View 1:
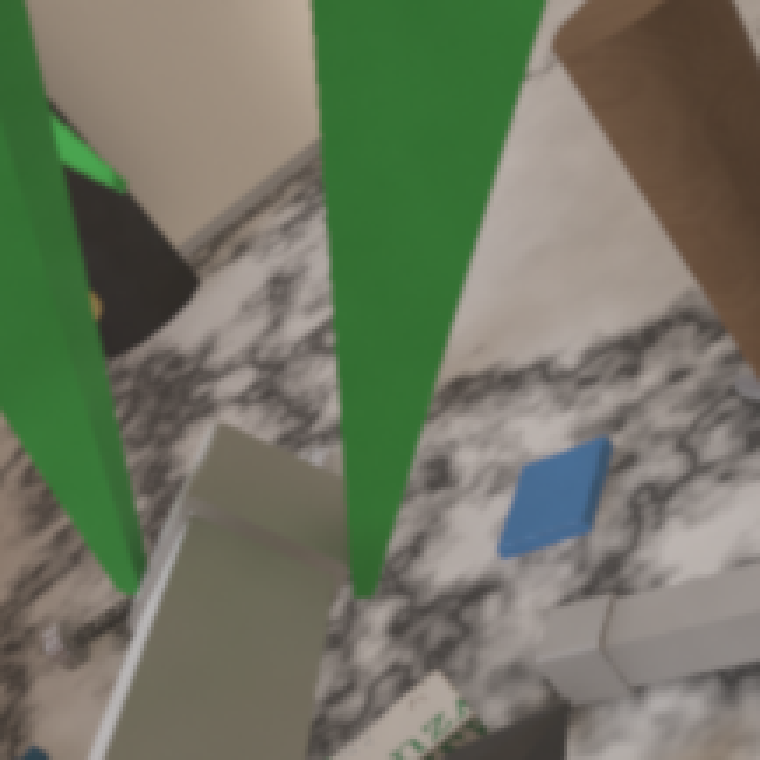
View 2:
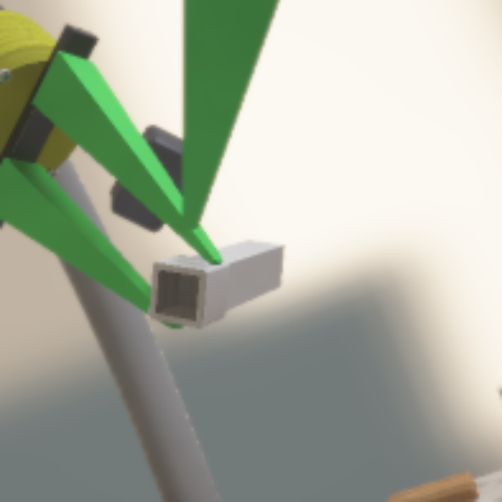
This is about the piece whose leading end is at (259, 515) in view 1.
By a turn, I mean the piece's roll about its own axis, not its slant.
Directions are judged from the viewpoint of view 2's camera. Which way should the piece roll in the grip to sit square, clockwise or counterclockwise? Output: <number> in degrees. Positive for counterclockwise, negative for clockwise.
-26
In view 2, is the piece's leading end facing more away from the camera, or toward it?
Toward
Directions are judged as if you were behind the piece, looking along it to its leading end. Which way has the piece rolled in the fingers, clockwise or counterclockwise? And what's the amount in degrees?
26° clockwise
